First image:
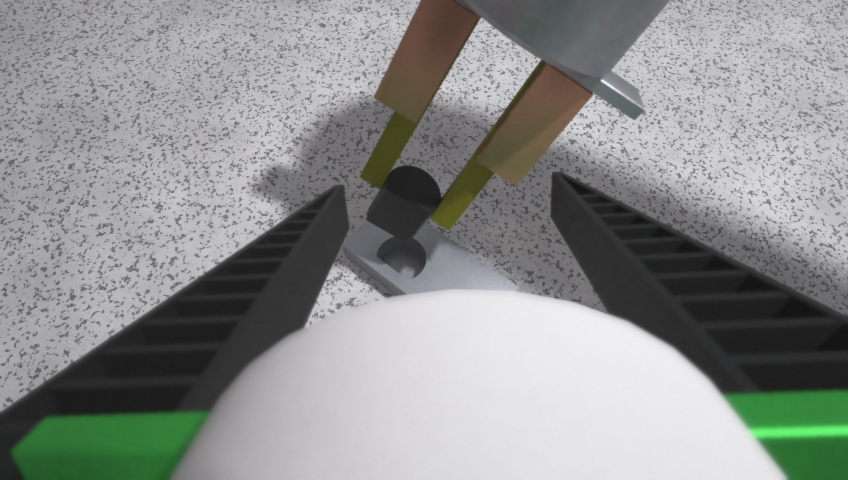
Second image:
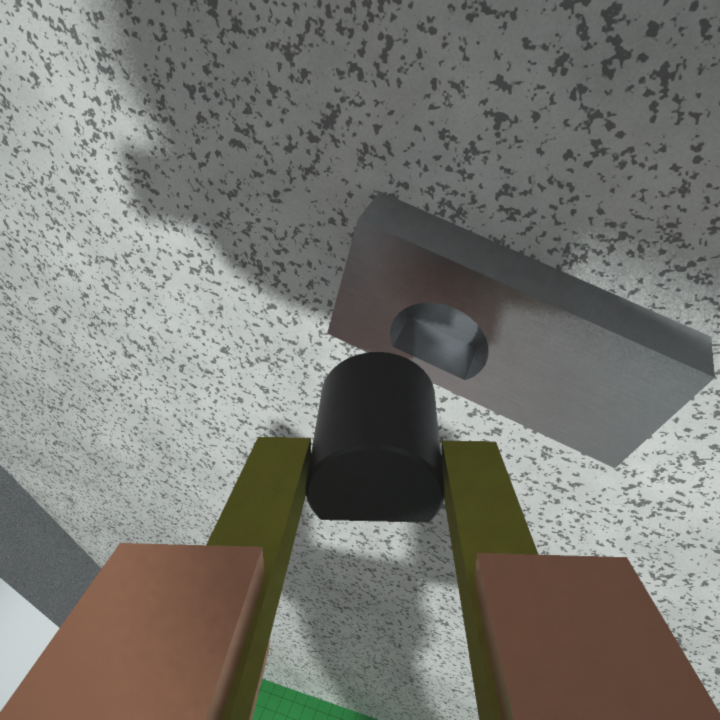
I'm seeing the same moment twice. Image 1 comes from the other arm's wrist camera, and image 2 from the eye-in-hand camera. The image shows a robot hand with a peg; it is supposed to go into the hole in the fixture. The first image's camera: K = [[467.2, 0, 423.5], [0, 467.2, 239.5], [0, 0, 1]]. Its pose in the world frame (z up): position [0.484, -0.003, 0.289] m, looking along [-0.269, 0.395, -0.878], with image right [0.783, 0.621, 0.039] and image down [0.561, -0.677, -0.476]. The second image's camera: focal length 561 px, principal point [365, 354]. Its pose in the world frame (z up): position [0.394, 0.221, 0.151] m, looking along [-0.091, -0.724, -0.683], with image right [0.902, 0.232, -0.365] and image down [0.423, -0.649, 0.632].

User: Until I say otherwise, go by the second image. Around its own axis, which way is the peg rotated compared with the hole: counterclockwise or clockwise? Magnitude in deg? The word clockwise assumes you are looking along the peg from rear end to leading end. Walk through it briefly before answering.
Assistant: Across its leading end, its midline runs from [324, 395] to [431, 397]
Matched to the hole, that would run from [326, 383] to [428, 409]
So it's rolled about 17° counterclockwise
Final answer: 17° counterclockwise
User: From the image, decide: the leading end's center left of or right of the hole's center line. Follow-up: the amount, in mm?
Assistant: 9.3 mm left
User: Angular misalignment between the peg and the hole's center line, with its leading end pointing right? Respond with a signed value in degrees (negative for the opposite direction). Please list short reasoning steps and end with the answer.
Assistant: Leading end at [378, 396]
30 mm back along its center line: [375, 477]
If it were straight, that would be at [334, 481]
The difference has a component of 35.0 px right
At about 4.22 px/mm, that's 35.0 / 4.22 = 8.3 mm
Its rear end leans asin(8.3 / 30) = 16° that way, so its leading end points left
Final answer: -16
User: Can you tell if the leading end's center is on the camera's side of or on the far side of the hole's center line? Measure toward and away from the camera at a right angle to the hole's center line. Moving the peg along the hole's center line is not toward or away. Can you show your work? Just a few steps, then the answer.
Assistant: The second image: leading end at [378, 396], hole at [437, 344]
The first image: leading end at [392, 221], hole at [401, 257]
Let g be the gap along the axis, d the offset away from the second image's camera, and s the offset to the right in the second image
s ≈ -9.3 mm
In the second image it looks 20.0 mm out along the axis: 0.68 g + 0.74 d + 0.03 s = 20.0
In the first image it looks 21.7 mm out along the axis: 0.44 g - 0.68 d - 0.59 s = 21.7
Solving: g = 32.7 mm, d = -2.7 mm
Final answer: Camera's side
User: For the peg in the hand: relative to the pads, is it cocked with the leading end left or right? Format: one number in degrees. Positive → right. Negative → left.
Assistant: 0
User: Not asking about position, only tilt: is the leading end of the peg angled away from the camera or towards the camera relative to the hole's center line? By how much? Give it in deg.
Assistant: 13° away
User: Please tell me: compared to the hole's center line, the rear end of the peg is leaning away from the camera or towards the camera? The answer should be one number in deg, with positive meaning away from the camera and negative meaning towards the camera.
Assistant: -13
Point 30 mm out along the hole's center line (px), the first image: [401, 235]
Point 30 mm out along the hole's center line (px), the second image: [408, 410]
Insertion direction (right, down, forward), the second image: [0.37, -0.63, 0.68]
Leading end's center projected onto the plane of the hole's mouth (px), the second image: [414, 326]
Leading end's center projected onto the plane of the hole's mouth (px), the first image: [393, 246]
